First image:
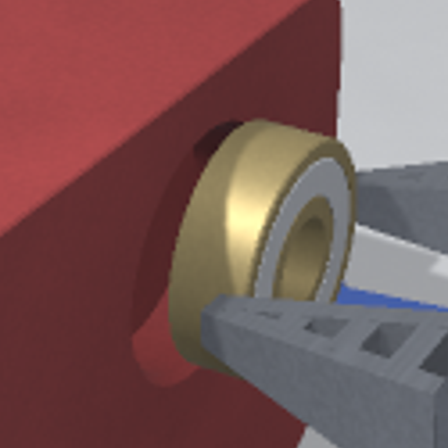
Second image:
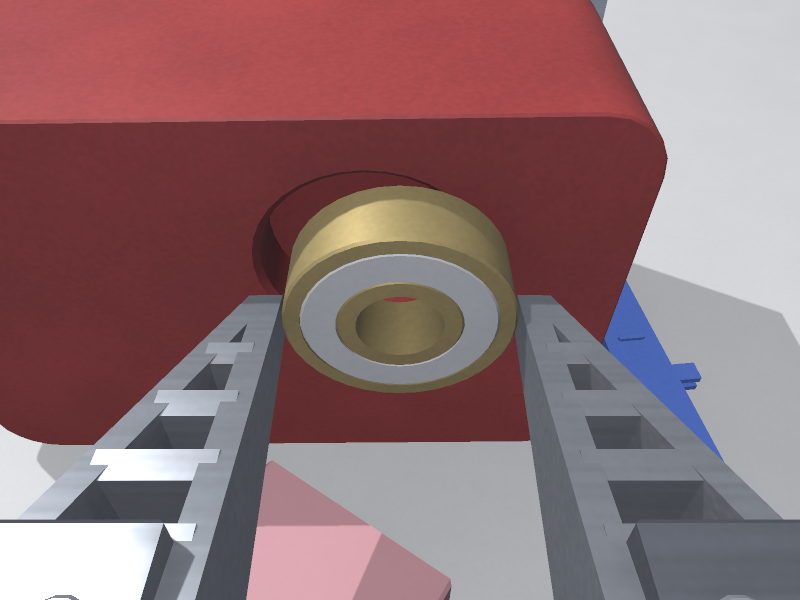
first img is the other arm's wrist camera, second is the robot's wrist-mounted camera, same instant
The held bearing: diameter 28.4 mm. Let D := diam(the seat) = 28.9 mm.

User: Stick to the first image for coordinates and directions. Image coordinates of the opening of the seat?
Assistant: (202, 254)
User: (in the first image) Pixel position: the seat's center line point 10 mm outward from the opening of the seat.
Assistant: (282, 279)
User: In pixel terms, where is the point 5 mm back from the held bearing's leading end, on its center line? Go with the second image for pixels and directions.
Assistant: (399, 302)
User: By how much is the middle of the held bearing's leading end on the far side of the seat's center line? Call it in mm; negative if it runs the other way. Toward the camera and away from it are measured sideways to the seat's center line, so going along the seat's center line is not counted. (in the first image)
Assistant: 3
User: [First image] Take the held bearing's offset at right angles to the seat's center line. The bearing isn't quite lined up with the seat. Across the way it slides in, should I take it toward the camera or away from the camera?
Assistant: toward
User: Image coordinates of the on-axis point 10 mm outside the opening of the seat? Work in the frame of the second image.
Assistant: (366, 324)
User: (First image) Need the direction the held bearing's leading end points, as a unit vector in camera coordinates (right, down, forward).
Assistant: [-0.80, -0.19, 0.57]
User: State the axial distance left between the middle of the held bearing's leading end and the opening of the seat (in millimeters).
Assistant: 1 mm
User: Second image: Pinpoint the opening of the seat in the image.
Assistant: (369, 266)
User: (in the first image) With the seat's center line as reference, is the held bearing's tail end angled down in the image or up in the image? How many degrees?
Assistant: Up, 1°
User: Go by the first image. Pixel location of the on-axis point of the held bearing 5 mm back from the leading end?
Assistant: (270, 254)
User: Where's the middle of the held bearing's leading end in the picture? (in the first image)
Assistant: (231, 242)
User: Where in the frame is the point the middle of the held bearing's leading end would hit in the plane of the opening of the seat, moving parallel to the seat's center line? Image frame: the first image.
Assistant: (219, 239)
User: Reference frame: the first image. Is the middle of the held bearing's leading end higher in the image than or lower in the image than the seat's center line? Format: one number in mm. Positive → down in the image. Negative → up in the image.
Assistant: -2
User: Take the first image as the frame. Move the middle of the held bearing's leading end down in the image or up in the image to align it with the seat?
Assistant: Down
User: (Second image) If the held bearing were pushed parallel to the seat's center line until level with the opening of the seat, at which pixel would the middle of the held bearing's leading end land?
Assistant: (399, 266)
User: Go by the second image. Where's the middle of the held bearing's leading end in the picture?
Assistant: (399, 274)
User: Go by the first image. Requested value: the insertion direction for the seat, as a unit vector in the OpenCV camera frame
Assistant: [-0.80, -0.20, 0.57]
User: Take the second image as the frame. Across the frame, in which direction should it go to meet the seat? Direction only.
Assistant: left
